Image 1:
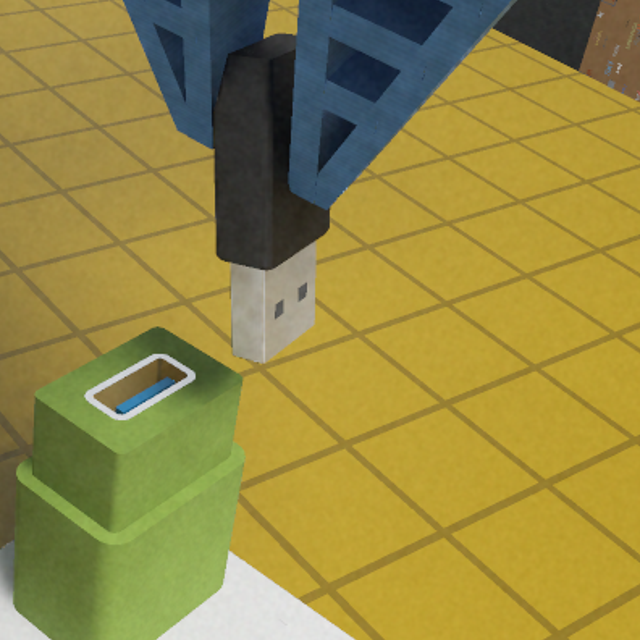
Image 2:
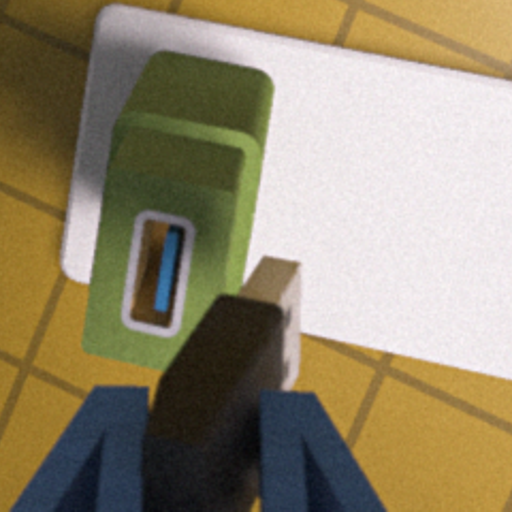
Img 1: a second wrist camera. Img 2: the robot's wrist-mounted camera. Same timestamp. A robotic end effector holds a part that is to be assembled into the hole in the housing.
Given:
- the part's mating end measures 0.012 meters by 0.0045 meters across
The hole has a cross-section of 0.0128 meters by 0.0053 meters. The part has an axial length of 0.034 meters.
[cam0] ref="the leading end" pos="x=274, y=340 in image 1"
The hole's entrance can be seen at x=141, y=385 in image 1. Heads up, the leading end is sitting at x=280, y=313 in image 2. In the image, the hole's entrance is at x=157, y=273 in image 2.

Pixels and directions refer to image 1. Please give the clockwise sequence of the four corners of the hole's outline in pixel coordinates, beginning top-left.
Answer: x=90, y=396, x=160, y=357, x=190, y=375, x=120, y=416

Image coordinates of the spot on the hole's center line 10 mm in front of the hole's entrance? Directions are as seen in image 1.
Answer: x=147, y=321

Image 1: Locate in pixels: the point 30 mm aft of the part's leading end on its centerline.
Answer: x=274, y=86

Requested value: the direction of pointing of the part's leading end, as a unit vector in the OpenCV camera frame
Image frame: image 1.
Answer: [0.03, 0.88, 0.47]

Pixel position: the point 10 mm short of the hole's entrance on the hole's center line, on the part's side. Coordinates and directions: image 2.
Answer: x=143, y=318

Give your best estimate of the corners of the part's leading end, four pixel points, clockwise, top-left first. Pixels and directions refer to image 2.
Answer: x=262, y=253, x=303, y=260, x=299, y=374, x=258, y=365

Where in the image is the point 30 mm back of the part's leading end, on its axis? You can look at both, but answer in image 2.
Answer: x=188, y=476

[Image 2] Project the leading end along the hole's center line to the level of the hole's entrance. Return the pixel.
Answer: x=287, y=255

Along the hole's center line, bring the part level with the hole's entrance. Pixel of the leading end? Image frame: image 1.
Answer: x=259, y=424

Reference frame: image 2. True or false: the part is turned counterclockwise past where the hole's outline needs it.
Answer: True

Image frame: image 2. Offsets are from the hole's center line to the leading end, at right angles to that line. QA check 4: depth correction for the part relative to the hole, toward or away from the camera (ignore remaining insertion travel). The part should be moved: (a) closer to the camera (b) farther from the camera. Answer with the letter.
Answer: b

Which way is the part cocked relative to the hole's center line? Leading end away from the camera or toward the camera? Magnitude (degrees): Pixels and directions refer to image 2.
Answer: Away, 1 deg

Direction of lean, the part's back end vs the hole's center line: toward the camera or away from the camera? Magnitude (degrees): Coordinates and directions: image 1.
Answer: Away, 8 deg

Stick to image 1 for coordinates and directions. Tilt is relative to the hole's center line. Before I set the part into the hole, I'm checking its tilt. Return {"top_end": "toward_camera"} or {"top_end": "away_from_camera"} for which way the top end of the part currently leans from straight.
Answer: {"top_end": "away_from_camera"}
